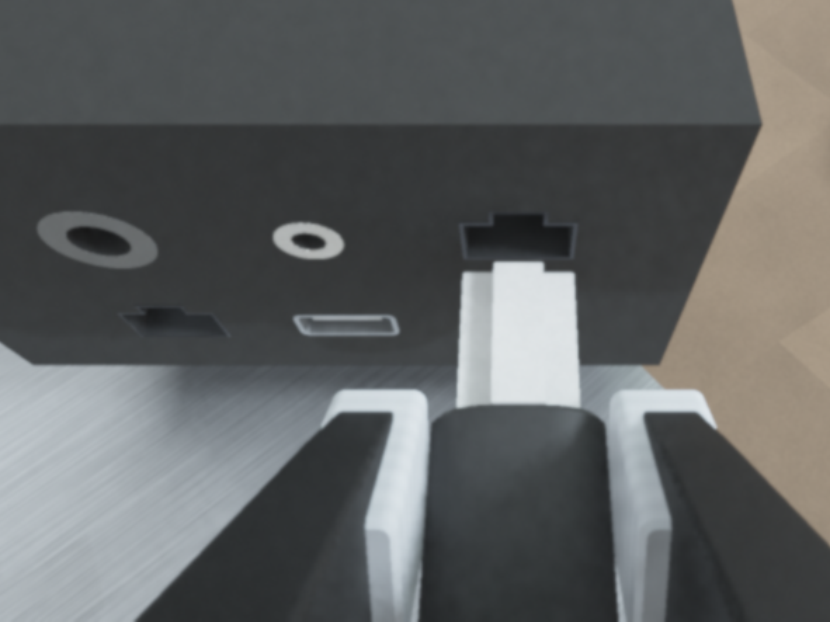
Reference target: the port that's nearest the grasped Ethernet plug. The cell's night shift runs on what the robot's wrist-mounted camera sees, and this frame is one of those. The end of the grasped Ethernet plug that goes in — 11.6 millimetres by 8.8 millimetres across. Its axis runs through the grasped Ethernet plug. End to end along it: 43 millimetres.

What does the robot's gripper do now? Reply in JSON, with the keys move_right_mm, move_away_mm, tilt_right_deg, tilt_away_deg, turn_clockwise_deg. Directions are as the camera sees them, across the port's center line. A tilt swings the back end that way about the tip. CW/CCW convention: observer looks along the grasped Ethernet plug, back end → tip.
{"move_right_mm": 0.0, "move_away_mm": 0.0, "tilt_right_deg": 0, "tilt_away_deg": 0, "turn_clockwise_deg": 0}
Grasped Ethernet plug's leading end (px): (518, 285)
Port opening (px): (518, 241)
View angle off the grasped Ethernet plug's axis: 63°
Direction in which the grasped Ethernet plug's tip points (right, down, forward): [0.00, -0.83, 0.56]
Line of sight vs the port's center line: 59°
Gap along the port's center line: 5.6 mm
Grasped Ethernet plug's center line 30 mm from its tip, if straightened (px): (518, 596)
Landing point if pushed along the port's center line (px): (518, 241)
